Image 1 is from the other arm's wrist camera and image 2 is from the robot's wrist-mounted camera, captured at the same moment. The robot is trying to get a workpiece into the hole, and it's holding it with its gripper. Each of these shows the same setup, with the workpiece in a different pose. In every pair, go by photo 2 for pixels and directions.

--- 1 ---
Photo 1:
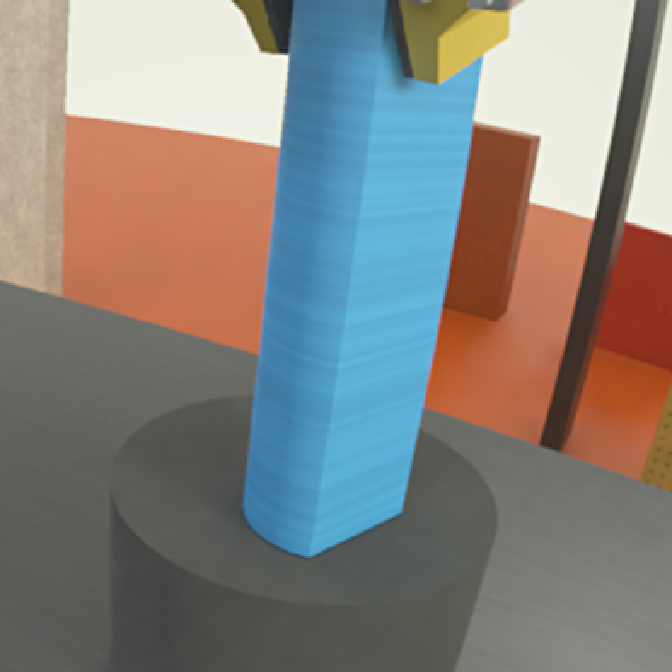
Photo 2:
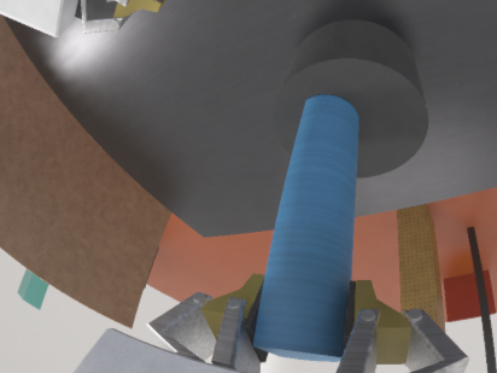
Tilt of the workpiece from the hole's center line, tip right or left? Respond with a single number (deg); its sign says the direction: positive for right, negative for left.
0
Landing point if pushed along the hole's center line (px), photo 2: (327, 120)
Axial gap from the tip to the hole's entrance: 0.4 mm

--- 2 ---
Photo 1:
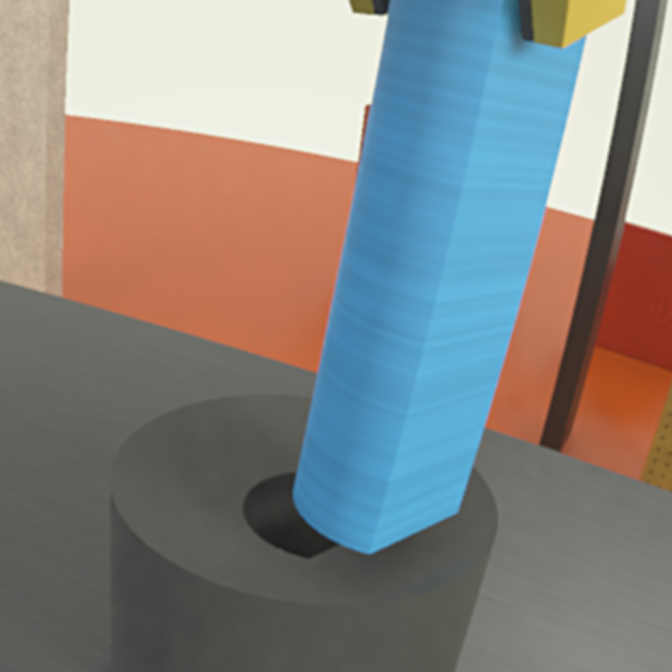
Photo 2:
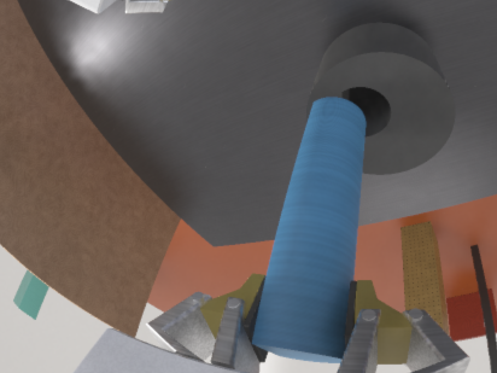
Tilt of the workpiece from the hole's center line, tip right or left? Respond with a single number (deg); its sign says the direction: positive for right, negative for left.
1
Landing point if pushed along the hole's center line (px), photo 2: (336, 113)
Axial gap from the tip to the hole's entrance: 10.8 mm

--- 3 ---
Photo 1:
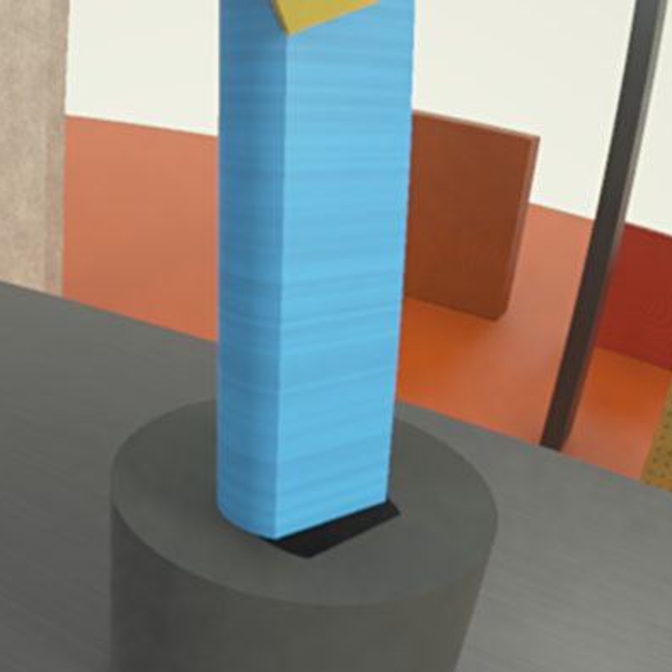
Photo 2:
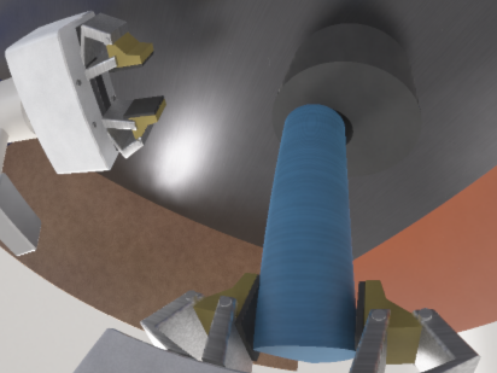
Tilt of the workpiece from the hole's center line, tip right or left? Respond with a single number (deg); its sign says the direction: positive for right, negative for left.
-5
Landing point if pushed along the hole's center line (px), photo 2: (315, 123)
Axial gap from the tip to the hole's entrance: 6.8 mm

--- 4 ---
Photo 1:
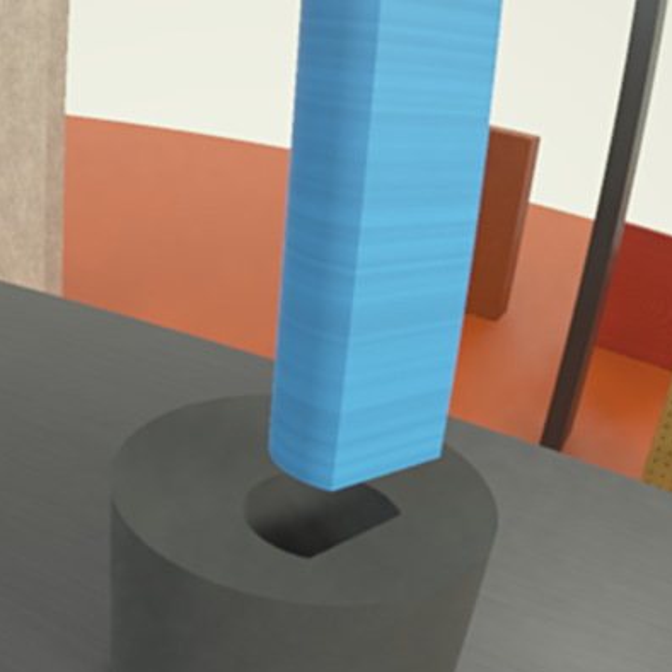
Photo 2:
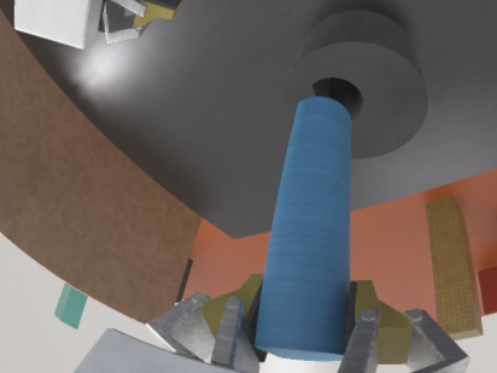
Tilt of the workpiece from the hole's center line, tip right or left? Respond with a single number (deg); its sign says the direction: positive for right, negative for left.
-2
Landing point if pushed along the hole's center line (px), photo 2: (324, 102)
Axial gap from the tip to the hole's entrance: 20.9 mm

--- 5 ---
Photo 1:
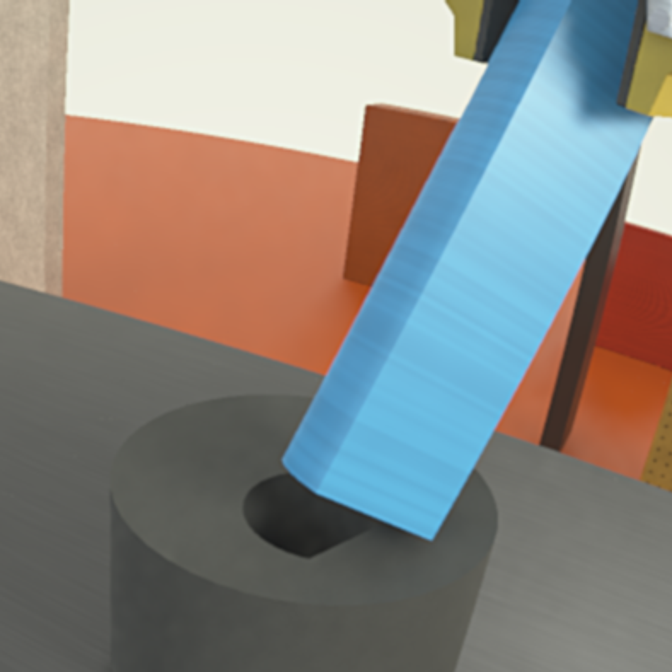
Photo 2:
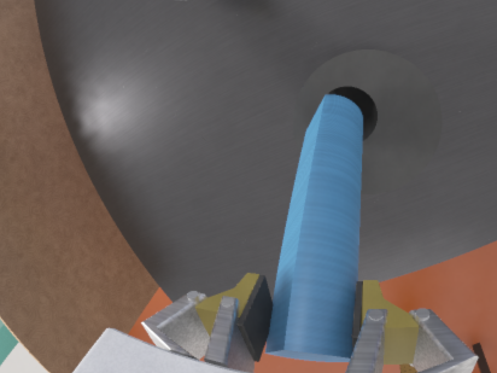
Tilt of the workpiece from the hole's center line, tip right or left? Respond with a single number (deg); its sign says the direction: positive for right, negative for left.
2
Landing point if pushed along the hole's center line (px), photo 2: (332, 116)
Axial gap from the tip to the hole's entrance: 9.7 mm
